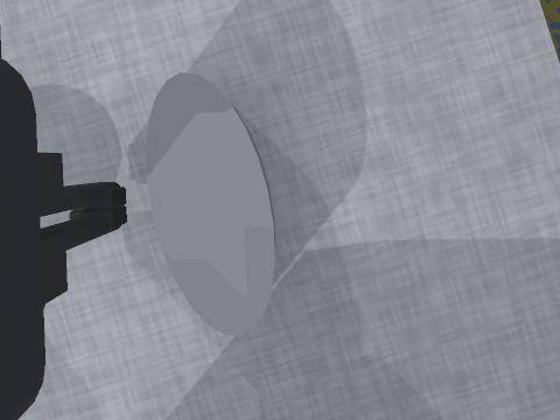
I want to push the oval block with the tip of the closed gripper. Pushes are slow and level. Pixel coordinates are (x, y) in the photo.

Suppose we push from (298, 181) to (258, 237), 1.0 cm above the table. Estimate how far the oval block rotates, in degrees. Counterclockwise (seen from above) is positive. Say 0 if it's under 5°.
-22
